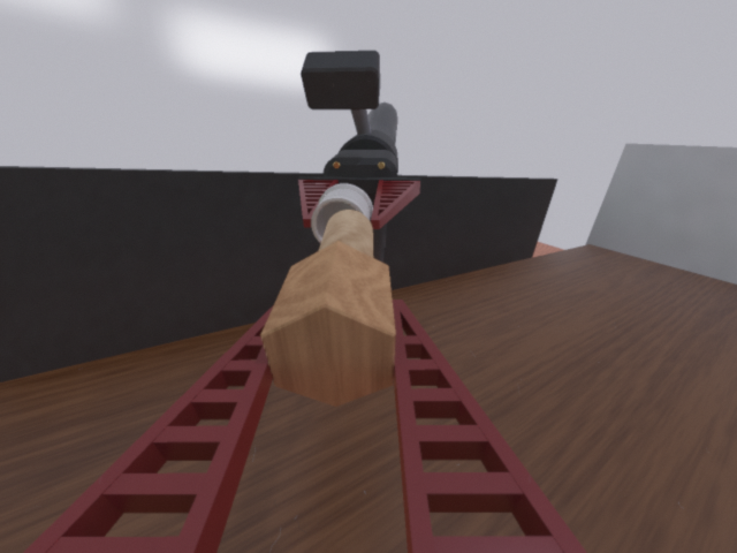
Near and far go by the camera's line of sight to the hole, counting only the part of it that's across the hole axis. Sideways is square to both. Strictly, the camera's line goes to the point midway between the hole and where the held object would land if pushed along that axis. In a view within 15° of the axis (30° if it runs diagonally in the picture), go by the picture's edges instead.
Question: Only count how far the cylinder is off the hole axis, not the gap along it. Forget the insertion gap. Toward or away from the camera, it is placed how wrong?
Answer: Too much toward the camera
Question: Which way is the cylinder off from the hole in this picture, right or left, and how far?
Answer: Right, 6 mm
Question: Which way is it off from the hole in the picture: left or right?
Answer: Right
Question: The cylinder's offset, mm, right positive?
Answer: 6 mm
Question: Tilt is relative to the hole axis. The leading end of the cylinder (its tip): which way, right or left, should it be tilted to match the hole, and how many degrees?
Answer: Right, 5.0°
